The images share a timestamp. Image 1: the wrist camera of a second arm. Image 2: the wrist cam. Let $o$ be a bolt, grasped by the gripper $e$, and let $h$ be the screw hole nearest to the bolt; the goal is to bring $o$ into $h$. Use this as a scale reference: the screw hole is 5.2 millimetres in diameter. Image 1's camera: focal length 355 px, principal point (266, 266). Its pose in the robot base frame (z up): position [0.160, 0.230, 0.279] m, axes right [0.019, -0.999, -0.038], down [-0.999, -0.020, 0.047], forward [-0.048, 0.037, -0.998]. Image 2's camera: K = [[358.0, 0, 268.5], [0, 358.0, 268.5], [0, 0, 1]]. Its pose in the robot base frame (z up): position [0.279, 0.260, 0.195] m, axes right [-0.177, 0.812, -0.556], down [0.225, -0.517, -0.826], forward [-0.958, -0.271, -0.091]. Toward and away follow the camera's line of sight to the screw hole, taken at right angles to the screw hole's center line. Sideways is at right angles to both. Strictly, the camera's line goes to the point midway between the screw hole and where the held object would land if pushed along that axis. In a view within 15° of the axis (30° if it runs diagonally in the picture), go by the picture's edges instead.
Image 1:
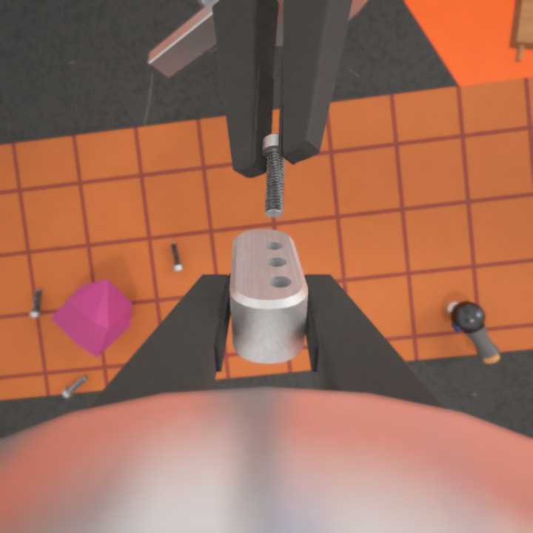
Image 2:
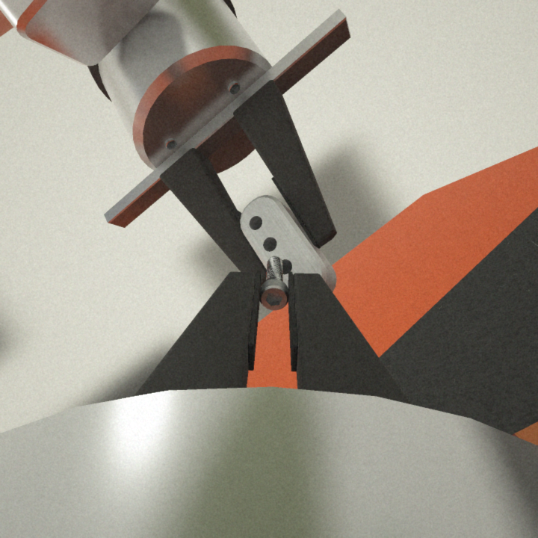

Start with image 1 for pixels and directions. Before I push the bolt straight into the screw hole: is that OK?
Not yet. Tilt the bolt's tail end 40.8° toward the camera, pivoting on its tip. Then guide it straight in.
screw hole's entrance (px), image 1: (273, 245)
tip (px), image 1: (273, 214)
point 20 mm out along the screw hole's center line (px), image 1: (274, 172)
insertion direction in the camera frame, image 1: [0.00, 0.89, 0.46]
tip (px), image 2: (274, 262)
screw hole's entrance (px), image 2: (284, 266)
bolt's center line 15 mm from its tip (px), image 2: (274, 286)
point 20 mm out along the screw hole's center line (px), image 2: (260, 256)
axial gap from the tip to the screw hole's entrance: 9 mm
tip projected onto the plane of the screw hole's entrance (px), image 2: (284, 266)
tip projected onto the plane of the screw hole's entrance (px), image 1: (273, 245)
